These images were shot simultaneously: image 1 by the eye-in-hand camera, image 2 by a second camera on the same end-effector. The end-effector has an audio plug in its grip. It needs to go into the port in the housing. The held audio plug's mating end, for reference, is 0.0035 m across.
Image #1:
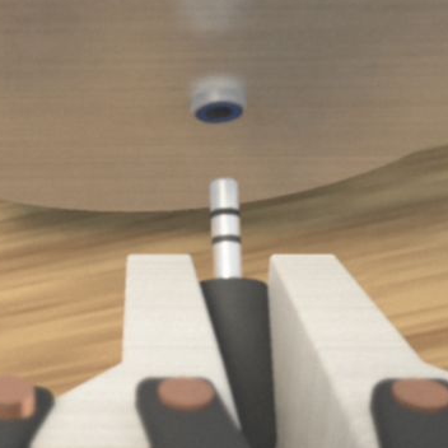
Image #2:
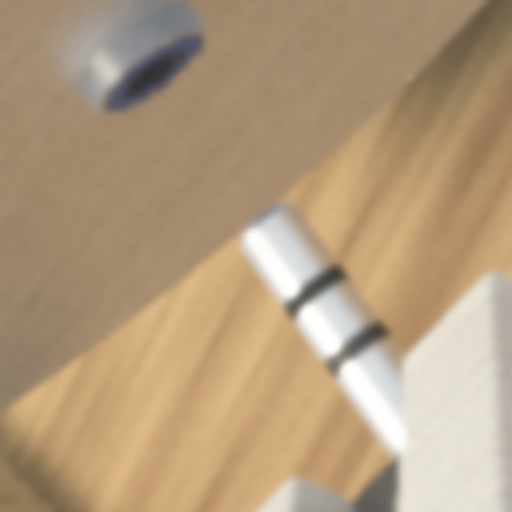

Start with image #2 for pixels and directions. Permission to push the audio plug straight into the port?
Yes. It's lined up and straight, so slide it straight in.
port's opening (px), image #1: [218, 112]
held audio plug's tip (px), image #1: [223, 181]
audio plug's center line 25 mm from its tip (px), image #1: [232, 377]
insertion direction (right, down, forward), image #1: [0.02, -0.95, 0.32]
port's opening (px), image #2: [154, 73]
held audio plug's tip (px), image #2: [263, 219]
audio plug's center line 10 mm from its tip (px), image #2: [380, 380]
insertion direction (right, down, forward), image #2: [-0.61, -0.72, 0.33]
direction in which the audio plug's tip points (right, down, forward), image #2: [-0.61, -0.73, 0.32]
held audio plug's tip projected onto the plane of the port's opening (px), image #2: [154, 72]
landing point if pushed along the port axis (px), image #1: [219, 112]
